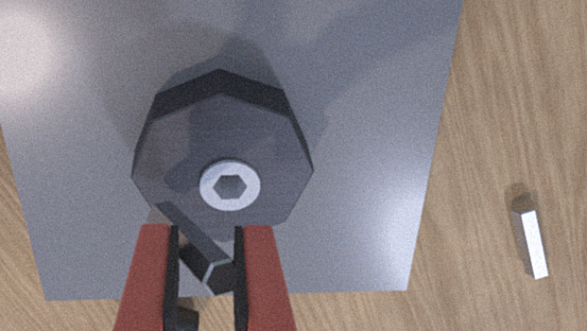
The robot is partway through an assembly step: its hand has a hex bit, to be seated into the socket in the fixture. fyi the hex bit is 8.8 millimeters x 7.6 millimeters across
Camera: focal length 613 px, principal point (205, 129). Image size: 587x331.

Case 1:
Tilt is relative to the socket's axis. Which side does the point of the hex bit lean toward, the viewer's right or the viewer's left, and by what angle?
The viewer's left, 24°
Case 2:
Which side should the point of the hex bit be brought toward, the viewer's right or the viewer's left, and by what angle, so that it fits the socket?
The viewer's right, 24°
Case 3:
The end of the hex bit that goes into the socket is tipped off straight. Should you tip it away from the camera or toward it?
toward
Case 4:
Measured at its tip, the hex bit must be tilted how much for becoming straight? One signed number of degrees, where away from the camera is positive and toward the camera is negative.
-18°
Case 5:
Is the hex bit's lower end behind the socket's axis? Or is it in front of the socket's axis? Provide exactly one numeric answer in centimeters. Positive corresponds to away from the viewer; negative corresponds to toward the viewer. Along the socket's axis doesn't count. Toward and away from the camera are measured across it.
0.37
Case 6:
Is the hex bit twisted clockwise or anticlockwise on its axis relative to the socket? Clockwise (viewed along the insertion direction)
Clockwise
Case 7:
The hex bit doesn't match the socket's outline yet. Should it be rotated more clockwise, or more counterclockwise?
It should be rotated more counterclockwise.
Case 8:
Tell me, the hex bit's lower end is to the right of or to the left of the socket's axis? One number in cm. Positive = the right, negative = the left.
-1.71
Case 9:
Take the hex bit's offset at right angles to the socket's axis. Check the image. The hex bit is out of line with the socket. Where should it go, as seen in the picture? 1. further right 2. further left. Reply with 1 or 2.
1
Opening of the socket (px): (229, 187)
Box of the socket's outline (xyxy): [213, 174, 246, 199]
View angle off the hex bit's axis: 30°
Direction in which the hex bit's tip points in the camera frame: [-0.41, -0.24, 0.88]
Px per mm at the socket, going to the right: 3.9
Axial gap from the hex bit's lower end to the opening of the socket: 0.69 cm
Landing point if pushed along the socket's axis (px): (163, 198)
